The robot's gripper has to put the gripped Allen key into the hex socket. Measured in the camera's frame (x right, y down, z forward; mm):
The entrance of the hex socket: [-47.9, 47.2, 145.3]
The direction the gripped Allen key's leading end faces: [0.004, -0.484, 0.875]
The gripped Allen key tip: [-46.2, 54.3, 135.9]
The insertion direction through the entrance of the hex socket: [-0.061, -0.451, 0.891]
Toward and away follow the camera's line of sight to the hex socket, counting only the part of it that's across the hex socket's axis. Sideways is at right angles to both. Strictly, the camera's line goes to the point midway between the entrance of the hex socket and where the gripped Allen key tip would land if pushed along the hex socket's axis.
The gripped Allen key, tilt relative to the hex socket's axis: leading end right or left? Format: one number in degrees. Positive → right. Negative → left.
3
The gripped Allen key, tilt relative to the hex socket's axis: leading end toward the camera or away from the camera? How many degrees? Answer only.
3° toward
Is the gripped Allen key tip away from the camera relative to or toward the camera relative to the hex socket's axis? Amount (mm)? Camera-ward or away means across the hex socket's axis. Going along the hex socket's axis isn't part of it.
1.6 mm away
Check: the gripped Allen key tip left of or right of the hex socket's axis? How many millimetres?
1.7 mm right
